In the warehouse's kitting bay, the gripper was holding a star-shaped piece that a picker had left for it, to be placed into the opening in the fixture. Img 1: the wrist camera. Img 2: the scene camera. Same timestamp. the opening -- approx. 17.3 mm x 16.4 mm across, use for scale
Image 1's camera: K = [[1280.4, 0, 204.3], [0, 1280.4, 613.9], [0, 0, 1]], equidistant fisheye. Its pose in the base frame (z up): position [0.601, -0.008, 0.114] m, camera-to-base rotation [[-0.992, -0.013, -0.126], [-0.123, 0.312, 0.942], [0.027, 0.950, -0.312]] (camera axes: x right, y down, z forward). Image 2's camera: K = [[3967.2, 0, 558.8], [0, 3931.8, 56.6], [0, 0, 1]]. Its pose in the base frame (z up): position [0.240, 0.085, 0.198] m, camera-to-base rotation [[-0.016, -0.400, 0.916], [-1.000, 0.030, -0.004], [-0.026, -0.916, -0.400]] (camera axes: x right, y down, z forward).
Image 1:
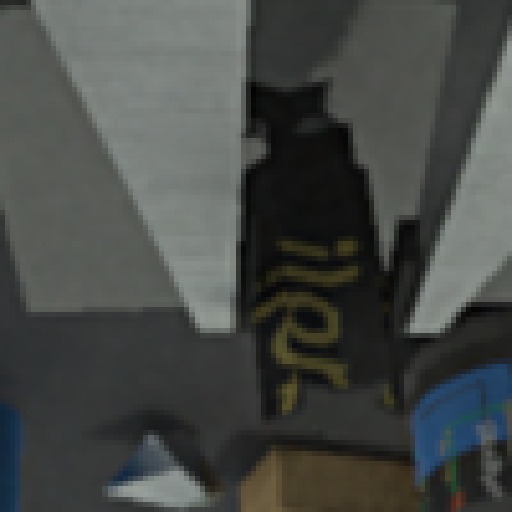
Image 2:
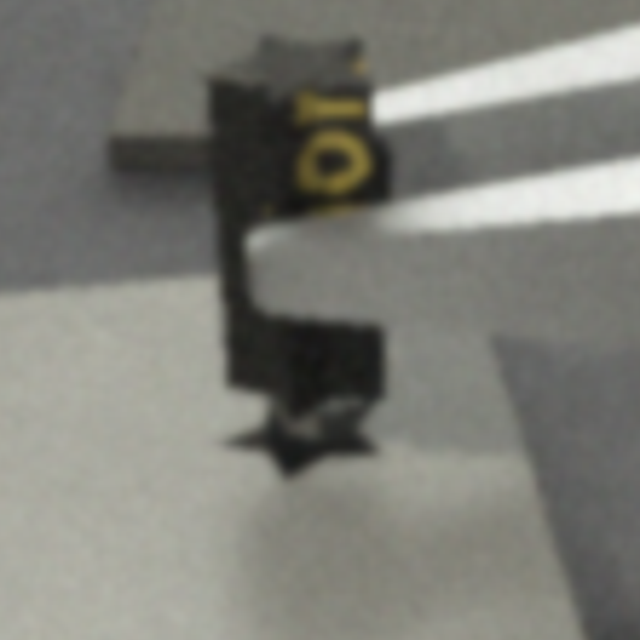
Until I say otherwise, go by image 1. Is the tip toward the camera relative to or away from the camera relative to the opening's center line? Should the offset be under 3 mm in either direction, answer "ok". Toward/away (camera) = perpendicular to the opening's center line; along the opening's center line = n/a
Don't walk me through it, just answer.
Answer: ok
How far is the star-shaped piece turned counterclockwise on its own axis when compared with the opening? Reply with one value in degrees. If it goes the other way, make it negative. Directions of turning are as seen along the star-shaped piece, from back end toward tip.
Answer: -1
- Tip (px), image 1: [303, 154]
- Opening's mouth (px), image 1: [284, 117]
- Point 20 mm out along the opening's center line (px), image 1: [294, 252]
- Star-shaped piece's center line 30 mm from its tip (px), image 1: [334, 376]
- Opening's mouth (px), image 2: [306, 435]
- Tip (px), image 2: [313, 384]
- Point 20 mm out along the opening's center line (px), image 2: [295, 250]
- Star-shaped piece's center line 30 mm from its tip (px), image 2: [298, 105]
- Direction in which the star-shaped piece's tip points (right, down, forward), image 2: [0.02, 0.90, 0.44]
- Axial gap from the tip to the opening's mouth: 6.4 mm
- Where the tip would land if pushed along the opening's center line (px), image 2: [316, 443]
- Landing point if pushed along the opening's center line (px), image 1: [299, 113]
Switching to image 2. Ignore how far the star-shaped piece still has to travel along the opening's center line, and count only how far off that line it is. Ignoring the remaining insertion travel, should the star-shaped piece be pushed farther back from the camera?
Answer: Yes.
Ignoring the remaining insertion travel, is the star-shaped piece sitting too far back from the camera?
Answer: No.
